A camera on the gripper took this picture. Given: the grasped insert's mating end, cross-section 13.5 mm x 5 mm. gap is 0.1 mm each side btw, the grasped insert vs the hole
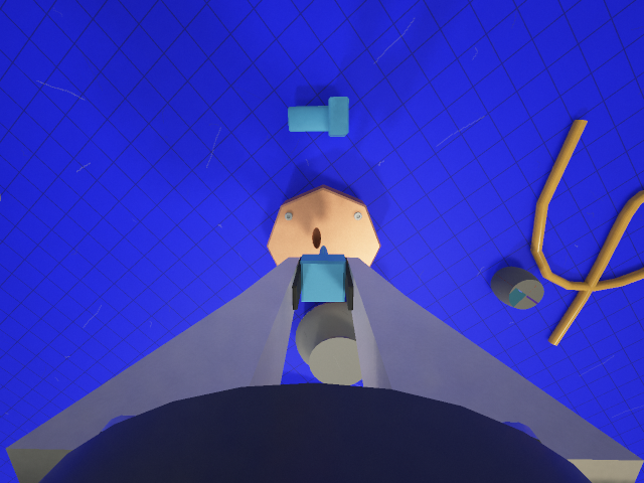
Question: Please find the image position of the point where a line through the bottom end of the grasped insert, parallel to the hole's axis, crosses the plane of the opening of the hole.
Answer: (323,243)
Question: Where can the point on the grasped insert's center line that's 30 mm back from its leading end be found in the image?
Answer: (323,278)
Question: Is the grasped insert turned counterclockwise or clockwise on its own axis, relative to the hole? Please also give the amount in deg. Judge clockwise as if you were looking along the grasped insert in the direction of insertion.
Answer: Clockwise, 1°
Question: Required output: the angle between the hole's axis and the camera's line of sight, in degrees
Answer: 18°
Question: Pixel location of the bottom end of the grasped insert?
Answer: (323,256)
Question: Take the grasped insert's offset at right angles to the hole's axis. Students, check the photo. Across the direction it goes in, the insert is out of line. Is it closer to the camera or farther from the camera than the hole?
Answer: Farther
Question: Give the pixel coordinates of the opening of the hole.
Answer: (316,238)
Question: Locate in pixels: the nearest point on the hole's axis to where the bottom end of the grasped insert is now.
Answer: (315,251)
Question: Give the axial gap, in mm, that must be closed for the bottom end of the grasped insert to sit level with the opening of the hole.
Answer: 23.3 mm
